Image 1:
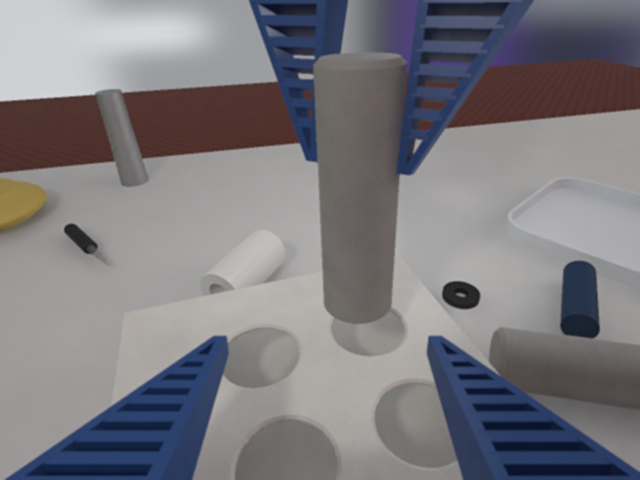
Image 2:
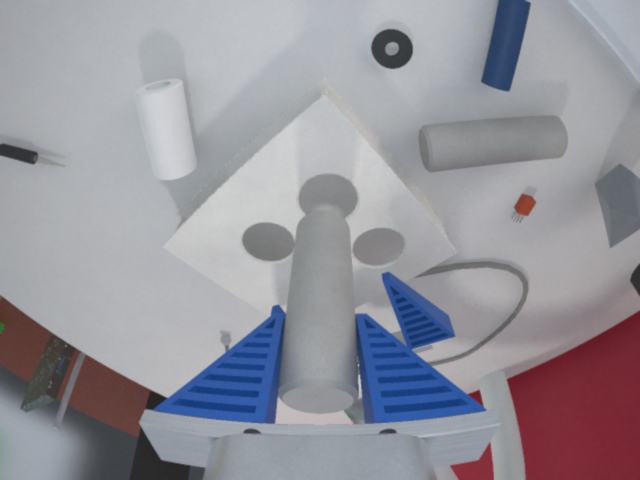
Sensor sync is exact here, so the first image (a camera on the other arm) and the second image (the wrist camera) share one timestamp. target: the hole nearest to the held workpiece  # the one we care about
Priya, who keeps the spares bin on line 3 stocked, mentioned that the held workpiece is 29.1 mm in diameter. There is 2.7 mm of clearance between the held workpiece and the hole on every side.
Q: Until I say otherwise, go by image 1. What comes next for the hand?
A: Tilt the held workpiece's back end 3 degrees closer to the camera, pivoting on its tip. Move the held workpiece 5 mm right and 6 mm farther from the camera. Then push it straight in.
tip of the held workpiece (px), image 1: [357, 304]
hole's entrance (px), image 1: [367, 326]
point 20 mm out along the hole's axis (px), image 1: [369, 293]
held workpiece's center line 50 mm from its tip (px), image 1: [358, 197]
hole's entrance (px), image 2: [328, 200]
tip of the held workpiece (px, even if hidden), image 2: [323, 230]
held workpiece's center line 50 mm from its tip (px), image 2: [321, 300]
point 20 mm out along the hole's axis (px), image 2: [328, 222]
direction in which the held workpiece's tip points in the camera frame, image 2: [0.03, -0.64, 0.77]
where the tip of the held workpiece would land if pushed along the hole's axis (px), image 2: [322, 210]
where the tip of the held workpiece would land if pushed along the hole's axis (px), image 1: [356, 334]

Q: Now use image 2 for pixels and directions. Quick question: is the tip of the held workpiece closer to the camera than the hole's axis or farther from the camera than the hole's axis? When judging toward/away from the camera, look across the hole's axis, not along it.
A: farther

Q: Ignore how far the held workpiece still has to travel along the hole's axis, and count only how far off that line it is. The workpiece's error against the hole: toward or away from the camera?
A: Away
